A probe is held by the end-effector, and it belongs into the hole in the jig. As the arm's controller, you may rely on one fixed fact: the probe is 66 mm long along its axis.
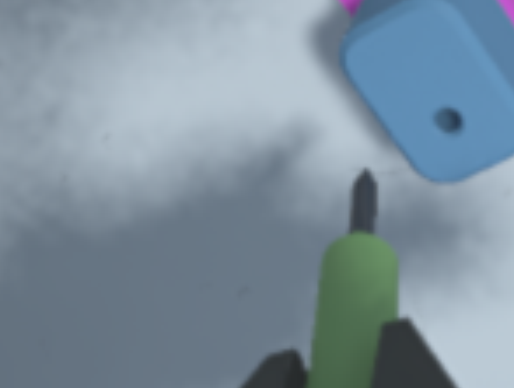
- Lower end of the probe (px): (366, 168)
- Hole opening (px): (447, 122)
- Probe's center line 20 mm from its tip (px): (360, 254)
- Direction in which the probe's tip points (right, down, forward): [0.04, -0.38, 0.93]
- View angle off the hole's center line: 31°
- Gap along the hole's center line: 1.20 cm
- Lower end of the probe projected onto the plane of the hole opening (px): (384, 122)
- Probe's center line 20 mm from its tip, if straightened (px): (330, 261)
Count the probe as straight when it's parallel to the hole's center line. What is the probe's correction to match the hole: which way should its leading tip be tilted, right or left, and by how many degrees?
Right, 8 degrees
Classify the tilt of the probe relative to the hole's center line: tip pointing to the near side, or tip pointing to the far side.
Far side
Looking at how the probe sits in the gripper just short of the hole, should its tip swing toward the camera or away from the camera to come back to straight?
Its tip should swing 6° toward the camera.
